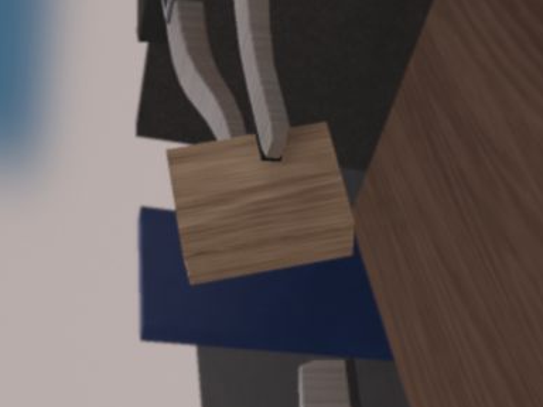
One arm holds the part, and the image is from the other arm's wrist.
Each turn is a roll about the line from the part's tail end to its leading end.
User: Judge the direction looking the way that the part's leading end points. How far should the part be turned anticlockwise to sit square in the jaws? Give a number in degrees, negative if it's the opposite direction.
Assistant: 18
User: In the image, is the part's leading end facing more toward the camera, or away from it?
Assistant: toward
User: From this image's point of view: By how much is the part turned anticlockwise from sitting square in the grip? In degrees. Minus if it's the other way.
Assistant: 18
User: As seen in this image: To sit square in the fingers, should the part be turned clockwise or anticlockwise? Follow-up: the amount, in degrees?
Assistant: clockwise, 18 degrees
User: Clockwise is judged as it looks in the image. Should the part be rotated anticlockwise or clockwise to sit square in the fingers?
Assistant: clockwise
